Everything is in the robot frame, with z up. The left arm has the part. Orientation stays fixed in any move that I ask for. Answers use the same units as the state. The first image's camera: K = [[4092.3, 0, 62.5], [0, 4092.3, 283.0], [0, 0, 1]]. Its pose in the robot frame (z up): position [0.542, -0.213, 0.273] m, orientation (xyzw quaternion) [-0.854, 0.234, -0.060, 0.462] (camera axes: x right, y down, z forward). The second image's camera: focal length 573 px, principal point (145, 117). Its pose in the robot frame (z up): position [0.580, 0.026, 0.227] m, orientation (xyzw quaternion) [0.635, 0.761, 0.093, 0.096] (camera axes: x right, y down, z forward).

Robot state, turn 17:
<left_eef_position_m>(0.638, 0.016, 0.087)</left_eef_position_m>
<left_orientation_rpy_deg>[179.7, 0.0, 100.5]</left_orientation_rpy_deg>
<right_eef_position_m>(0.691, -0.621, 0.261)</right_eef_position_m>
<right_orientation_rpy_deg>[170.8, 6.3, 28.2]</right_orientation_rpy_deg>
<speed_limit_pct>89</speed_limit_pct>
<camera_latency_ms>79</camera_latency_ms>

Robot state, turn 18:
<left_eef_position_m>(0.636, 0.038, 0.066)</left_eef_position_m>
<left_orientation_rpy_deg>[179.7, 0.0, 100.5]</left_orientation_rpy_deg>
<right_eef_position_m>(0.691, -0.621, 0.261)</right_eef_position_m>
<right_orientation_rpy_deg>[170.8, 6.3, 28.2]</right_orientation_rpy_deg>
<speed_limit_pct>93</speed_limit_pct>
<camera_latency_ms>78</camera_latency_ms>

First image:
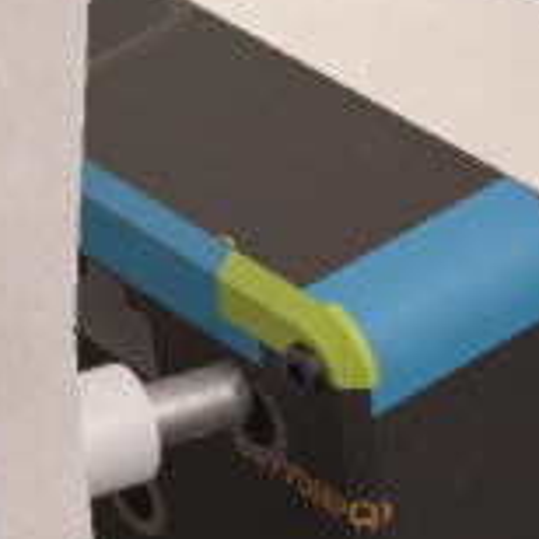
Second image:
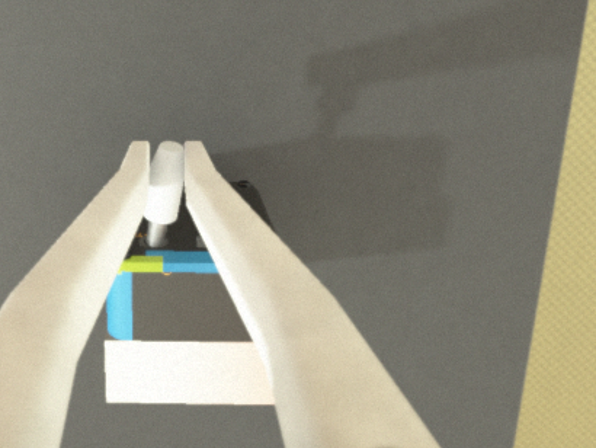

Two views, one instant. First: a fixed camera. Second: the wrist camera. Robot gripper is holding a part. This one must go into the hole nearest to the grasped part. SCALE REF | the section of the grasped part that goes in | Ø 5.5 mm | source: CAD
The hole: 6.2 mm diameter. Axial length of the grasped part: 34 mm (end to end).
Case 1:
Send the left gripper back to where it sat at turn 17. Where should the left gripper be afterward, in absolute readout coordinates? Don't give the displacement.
(0.638, 0.016, 0.087)

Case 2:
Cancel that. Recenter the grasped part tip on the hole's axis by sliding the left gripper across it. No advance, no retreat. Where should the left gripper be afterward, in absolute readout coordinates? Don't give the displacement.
(0.636, 0.038, 0.063)
